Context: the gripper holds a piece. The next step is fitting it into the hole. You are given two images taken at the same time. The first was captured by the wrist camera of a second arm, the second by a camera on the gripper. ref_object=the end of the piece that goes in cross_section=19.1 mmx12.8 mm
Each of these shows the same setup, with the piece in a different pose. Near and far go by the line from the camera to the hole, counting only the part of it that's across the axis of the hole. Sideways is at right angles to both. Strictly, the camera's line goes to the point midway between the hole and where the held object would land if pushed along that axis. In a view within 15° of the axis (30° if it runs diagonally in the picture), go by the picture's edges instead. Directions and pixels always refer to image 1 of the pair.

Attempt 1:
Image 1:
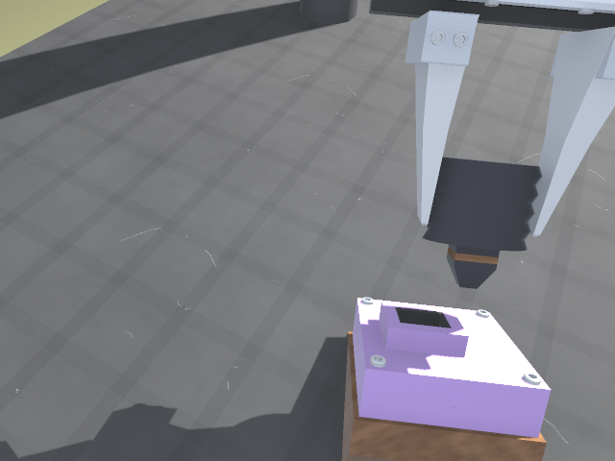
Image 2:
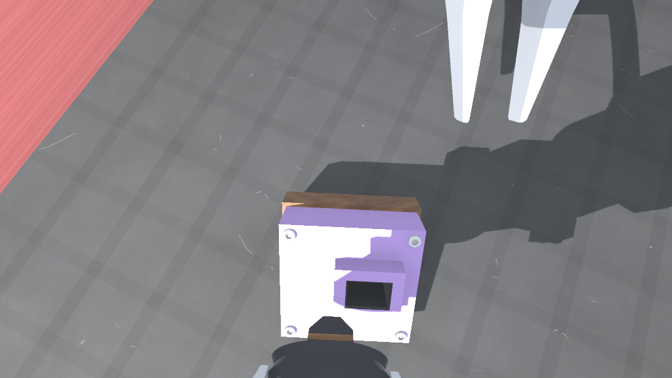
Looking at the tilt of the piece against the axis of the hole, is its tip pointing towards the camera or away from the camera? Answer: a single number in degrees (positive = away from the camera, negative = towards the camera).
-3
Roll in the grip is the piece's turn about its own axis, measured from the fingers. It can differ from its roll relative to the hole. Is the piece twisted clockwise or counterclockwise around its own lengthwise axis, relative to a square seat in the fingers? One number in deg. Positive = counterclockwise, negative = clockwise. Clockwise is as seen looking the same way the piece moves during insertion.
0
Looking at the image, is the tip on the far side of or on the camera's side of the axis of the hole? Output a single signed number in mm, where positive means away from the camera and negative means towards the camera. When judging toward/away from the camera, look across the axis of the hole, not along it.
6.7
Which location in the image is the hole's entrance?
(422, 317)
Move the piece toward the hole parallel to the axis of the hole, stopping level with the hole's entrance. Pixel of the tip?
(459, 320)

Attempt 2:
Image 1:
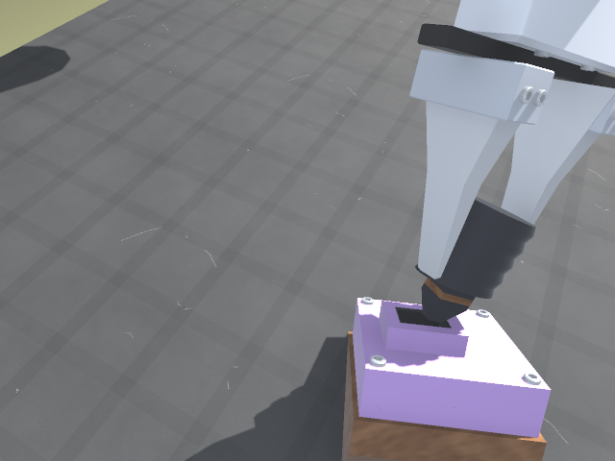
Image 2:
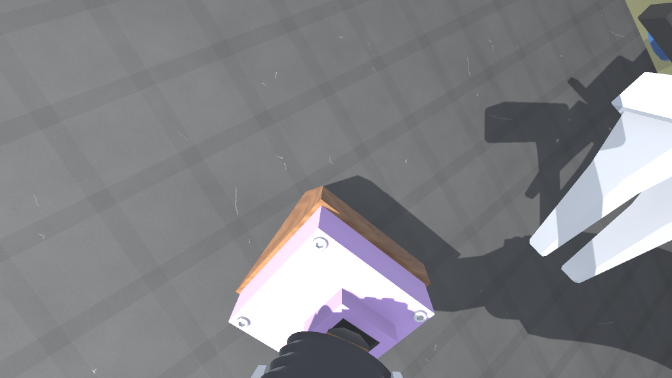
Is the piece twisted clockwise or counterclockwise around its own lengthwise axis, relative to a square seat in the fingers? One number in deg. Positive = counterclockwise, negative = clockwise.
-14
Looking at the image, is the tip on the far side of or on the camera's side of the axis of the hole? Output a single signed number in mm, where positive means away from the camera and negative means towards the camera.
-2.9
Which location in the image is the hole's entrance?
(422, 317)
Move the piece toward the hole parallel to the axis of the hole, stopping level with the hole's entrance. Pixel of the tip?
(430, 321)

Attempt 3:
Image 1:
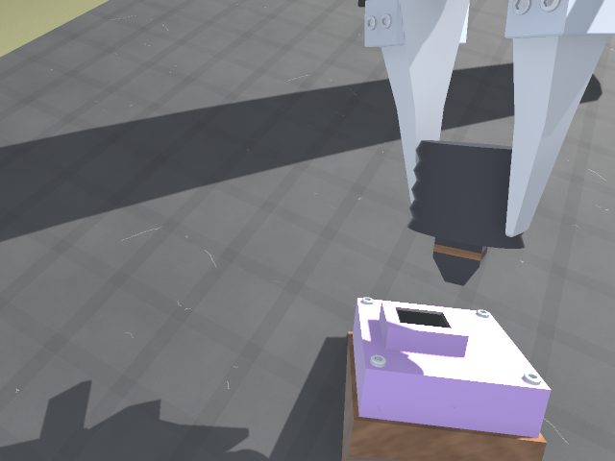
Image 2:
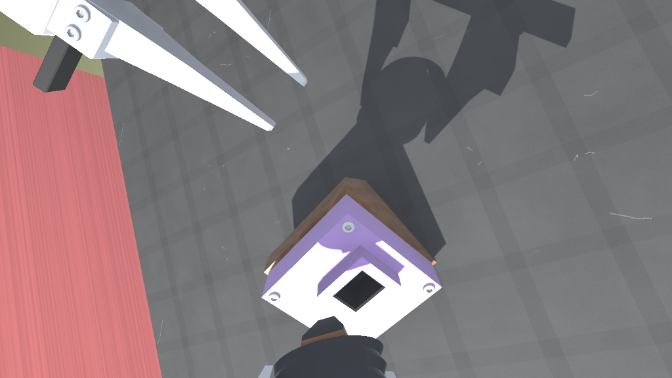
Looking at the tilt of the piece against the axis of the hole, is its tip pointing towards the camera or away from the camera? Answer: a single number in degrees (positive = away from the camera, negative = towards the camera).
2
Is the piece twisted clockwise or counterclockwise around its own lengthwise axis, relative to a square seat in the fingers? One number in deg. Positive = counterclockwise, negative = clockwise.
22
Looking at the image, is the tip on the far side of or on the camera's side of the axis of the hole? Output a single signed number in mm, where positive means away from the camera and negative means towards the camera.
-11.9
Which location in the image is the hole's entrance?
(422, 317)
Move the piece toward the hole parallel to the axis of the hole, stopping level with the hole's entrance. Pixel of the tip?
(446, 333)

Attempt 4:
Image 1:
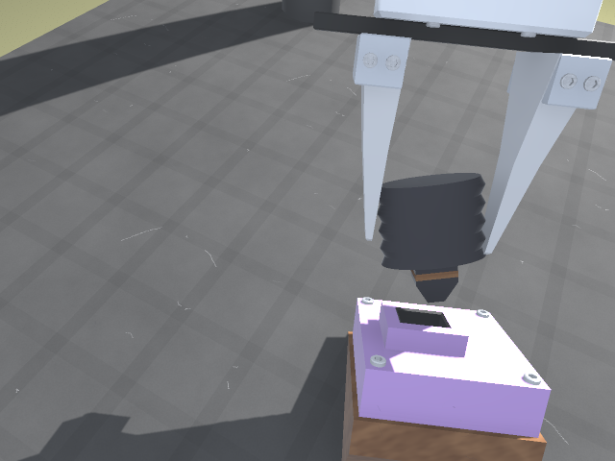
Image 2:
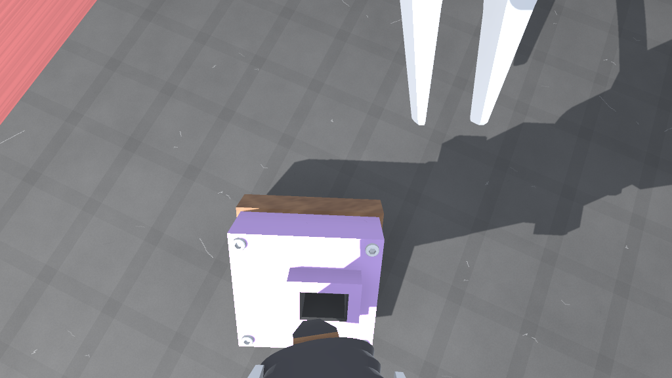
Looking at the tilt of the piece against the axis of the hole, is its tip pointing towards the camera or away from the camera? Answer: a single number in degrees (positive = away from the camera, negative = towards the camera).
7
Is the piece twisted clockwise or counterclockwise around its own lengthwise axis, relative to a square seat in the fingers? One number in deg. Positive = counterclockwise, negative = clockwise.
2
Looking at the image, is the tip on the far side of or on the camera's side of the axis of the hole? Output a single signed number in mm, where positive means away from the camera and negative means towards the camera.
3.8
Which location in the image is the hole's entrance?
(422, 317)
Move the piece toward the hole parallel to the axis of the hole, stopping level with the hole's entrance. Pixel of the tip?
(432, 316)

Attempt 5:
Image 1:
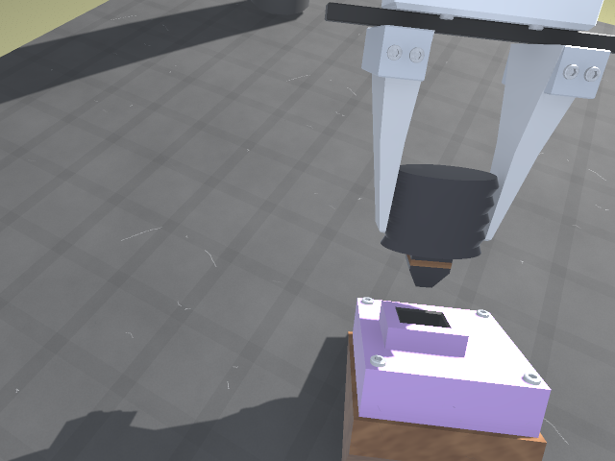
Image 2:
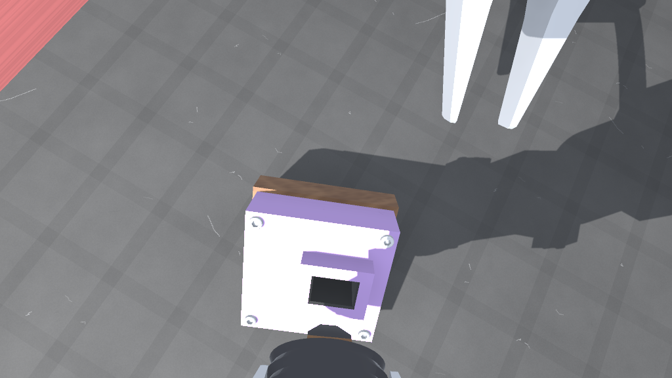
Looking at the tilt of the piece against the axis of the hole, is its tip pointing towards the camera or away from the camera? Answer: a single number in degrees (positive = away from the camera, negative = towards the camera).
11
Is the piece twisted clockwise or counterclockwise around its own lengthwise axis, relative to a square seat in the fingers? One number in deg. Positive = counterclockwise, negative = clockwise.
-4
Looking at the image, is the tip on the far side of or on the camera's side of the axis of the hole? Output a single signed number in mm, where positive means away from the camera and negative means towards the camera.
11.2
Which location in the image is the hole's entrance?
(422, 317)
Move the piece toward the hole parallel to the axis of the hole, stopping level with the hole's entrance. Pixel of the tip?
(418, 307)
